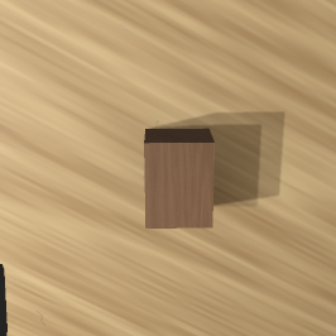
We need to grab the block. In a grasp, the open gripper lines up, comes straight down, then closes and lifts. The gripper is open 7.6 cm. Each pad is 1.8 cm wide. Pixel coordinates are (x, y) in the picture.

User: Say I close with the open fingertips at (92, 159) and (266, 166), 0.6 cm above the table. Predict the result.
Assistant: It's held firmly, and lifts cleanly.
